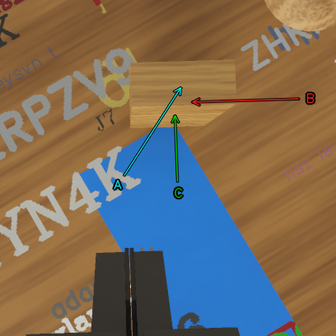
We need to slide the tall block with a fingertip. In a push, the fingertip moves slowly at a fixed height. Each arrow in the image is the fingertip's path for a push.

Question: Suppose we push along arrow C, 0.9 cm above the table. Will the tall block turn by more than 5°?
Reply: Yes.
